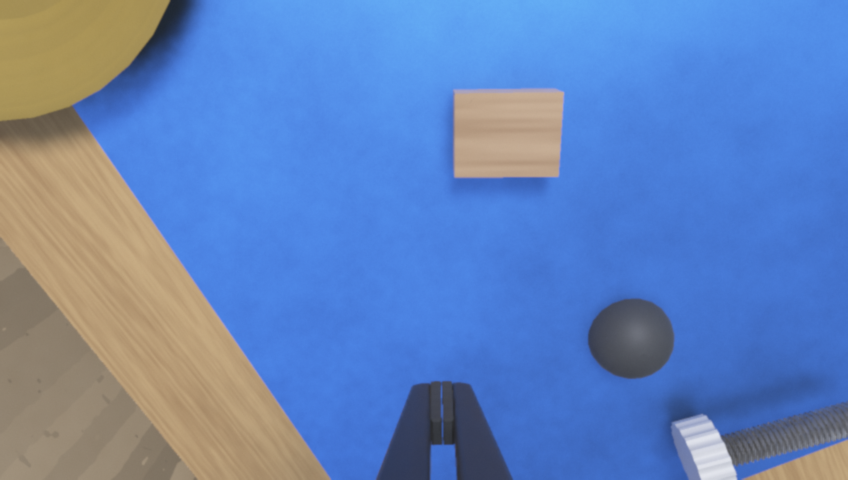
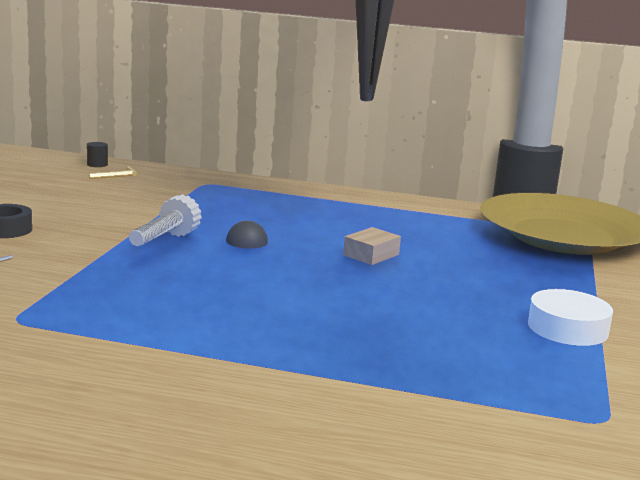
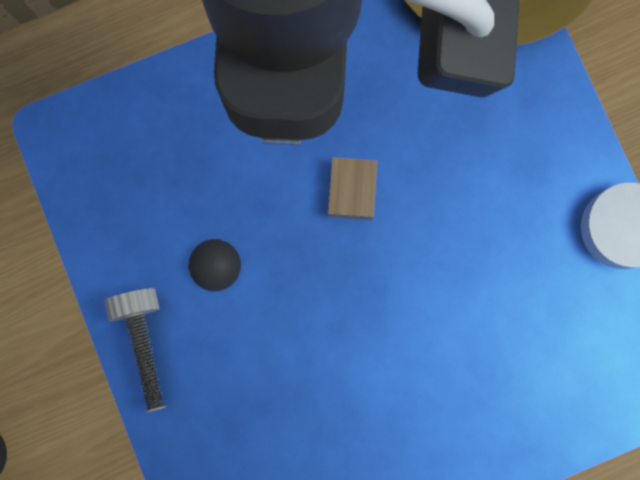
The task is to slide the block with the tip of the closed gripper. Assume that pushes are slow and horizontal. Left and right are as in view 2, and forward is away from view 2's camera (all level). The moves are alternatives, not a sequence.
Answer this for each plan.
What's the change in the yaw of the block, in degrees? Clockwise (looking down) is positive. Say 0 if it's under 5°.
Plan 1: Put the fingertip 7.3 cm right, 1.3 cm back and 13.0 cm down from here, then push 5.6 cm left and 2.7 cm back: -8
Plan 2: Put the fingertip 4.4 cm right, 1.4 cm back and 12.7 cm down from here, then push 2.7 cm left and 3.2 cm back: 0
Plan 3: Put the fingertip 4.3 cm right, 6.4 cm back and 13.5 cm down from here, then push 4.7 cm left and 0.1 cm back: 36
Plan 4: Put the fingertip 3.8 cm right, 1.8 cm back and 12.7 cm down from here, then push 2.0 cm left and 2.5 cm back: 0
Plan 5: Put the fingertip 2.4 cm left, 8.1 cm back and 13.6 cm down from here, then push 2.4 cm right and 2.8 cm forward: 15
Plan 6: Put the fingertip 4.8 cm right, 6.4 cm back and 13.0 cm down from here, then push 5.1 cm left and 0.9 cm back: 31
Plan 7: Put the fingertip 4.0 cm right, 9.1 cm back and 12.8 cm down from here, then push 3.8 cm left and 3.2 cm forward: 35
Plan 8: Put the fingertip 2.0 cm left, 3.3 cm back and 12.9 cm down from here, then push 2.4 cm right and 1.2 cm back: 0
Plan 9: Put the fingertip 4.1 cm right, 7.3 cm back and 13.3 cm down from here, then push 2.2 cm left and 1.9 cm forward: 0
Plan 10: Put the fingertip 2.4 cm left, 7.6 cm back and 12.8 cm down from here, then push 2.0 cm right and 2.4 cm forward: 17
